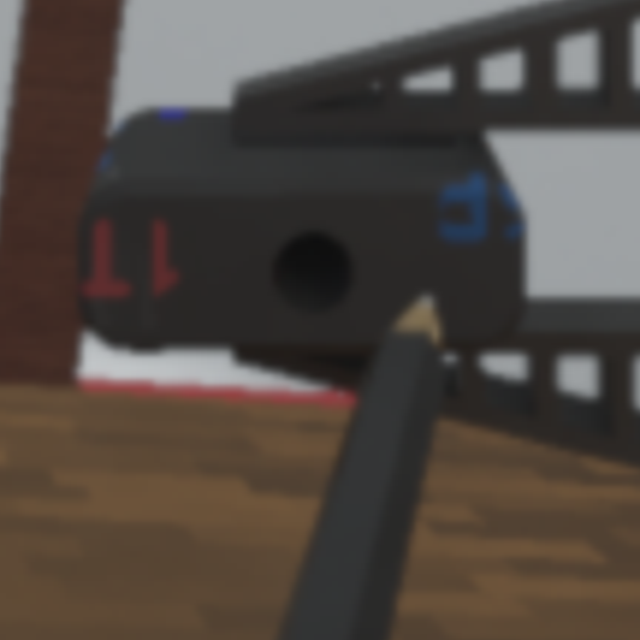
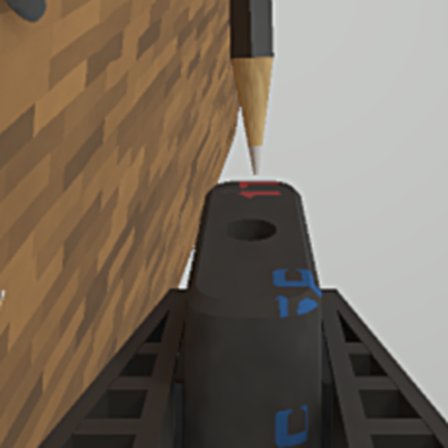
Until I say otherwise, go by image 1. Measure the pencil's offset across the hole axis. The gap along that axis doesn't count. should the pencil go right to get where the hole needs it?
no

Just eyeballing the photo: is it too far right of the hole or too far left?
It's too far right.

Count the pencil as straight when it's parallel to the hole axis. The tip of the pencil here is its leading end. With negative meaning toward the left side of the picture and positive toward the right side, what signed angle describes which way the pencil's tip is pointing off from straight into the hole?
+10°

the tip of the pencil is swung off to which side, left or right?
right
